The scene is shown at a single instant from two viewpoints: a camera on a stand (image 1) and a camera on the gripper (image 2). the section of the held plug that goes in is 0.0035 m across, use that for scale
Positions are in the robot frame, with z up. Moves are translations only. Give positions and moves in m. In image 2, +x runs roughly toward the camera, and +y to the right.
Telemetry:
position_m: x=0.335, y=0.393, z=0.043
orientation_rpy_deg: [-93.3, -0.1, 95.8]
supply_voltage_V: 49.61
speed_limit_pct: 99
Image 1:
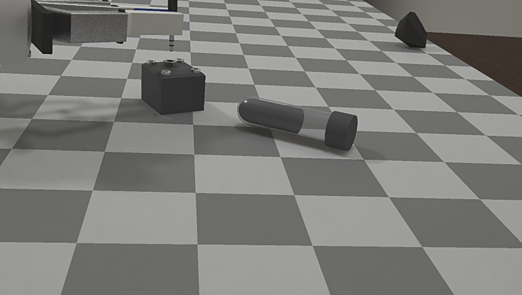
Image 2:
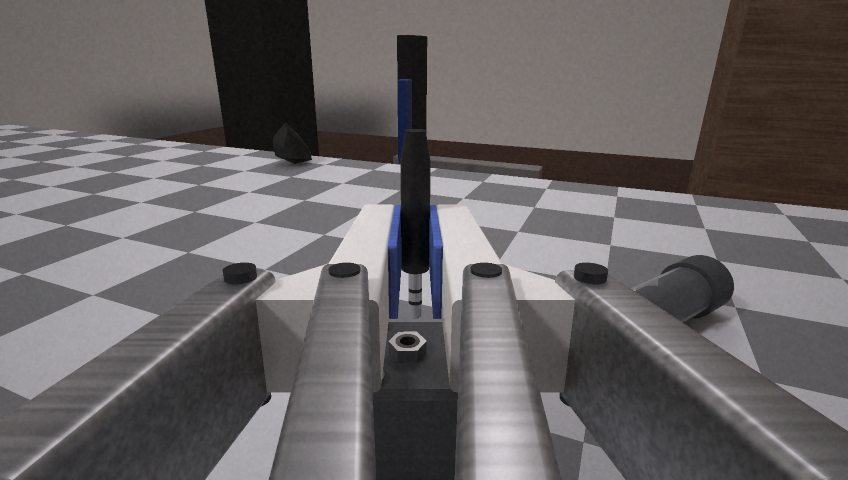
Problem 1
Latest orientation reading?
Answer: [-93.3, -0.1, 95.8]
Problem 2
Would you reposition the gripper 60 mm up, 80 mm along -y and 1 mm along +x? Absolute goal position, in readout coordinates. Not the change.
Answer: x=0.336, y=0.313, z=0.103
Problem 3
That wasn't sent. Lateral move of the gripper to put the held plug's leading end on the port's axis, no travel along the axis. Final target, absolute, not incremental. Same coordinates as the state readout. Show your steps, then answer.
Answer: Now at x=0.335, y=0.393, z=0.043
Move by x=0.000, y=-0.002, z=0.000
x: 0.335 + 0.000 = 0.335
y: 0.393 - 0.002 = 0.391
z: 0.043 + 0.000 = 0.043
Answer: x=0.335, y=0.391, z=0.043
